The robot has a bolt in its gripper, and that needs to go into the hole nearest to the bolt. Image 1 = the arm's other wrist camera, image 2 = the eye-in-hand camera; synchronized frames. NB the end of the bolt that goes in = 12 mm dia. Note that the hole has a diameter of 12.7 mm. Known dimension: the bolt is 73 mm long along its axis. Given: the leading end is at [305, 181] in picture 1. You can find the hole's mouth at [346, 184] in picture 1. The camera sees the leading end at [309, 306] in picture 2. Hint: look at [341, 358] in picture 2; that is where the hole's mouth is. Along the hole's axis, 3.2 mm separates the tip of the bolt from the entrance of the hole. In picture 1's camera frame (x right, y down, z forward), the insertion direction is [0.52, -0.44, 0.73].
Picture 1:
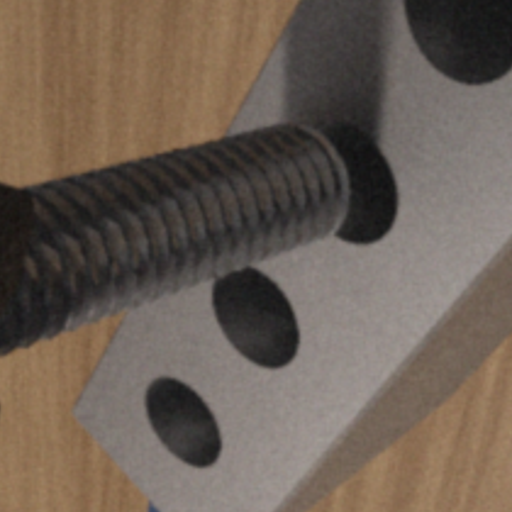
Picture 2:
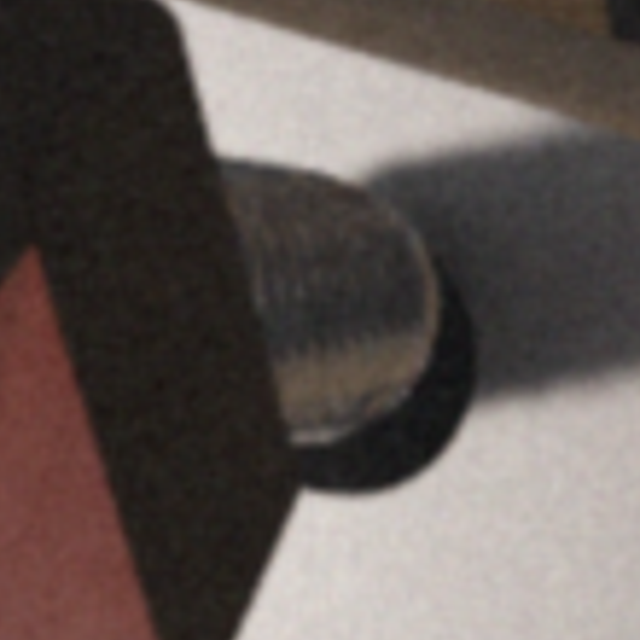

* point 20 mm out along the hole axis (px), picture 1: [201, 259]
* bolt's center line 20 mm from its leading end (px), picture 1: [146, 229]
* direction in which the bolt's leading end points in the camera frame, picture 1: [0.54, -0.33, 0.77]
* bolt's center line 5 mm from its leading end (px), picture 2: [268, 304]
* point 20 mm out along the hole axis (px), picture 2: [120, 393]
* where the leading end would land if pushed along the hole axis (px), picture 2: [340, 302]
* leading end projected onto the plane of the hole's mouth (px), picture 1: [326, 170]
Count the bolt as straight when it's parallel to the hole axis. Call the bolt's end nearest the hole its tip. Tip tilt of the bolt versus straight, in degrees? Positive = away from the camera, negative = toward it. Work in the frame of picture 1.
+2°
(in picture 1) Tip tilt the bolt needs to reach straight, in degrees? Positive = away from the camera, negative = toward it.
-2°
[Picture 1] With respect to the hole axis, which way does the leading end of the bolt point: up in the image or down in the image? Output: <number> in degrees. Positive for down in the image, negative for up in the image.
7
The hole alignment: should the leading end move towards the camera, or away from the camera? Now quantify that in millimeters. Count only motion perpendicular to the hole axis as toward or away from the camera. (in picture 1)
1.5 mm towards
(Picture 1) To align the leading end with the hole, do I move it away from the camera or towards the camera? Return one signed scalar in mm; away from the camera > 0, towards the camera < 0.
-1.5
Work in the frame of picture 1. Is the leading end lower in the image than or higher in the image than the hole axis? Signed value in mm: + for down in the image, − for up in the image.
-2.0
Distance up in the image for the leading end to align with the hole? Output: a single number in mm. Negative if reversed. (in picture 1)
-2.0
